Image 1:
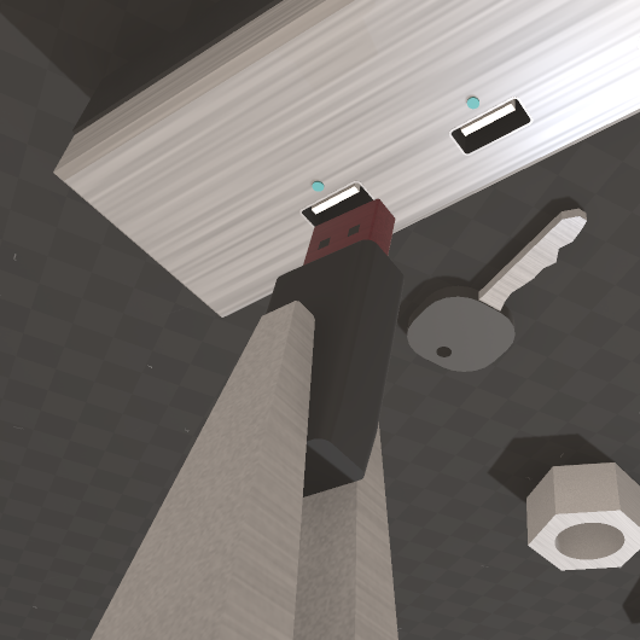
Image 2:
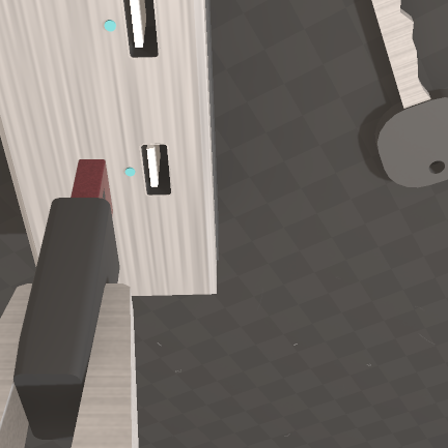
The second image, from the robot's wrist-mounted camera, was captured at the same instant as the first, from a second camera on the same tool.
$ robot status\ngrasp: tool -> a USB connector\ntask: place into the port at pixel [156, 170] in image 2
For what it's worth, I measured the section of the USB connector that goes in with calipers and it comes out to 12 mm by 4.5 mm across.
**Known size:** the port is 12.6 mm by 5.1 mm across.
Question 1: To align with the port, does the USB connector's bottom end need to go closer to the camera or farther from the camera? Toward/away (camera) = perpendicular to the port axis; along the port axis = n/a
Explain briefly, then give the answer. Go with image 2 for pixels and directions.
Image 2: tip at [96, 185], port at [156, 170]
Image 1: tip at [354, 222], port at [337, 206]
Let g be the gap along the axis, d the offset away from image 2's camera, and s the offset to the right in image 2
s ≈ -10.6 mm
In image 2 it looks 3.6 mm out along the axis: 0.6 g + 0.8 d + 0.04 s = 3.6
In image 1 it looks 2.9 mm across the axis (right is positive): -0.82 d + 0.57 s = 2.9
Solving: g = 21.2 mm, d = -10.9 mm
=> Farther
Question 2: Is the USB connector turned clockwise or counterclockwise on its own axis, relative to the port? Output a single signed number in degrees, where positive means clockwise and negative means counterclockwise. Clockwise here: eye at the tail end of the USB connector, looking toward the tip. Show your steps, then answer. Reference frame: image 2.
Across its tip, its midline runs from [83, 185] to [109, 185]
Matched to the port, that would run from [83, 186] to [109, 185]
So it's rolled about 1° clockwise
=> 1
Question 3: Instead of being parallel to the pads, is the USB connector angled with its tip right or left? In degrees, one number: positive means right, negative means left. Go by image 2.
0
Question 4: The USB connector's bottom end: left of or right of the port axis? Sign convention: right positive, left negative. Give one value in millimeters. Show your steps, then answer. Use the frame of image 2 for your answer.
Tip at [96, 185], port at [156, 170]
Gap along the axis ≈ 21.3 mm
Pushed straight in, it lands at [108, 117]
Its miss has a component of 54.5 px left
Scale that way ≈ 5.12 px/mm
Offset = 54.5 / 5.12 = 10.6 mm
=> -10.6
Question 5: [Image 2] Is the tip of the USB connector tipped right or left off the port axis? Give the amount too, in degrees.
Right, 1°
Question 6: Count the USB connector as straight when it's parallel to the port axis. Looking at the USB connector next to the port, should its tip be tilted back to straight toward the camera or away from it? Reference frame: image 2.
Its tip should be tilted back away from the camera.
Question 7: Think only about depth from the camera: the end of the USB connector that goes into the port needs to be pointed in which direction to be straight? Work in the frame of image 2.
Away from the camera
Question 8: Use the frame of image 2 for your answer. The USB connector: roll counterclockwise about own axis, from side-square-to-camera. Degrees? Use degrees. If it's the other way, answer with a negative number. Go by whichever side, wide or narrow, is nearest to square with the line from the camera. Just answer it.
15
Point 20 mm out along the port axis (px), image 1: [323, 284]
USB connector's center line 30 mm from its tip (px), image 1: [316, 375]
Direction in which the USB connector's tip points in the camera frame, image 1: [0.05, -0.72, 0.69]
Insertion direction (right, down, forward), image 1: [-0.01, -0.72, 0.70]
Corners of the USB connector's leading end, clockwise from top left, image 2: [78, 158], [105, 158], [113, 211], [88, 211]
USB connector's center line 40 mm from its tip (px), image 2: [61, 377]
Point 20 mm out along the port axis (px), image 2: [151, 235]
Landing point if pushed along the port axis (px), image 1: [368, 141]
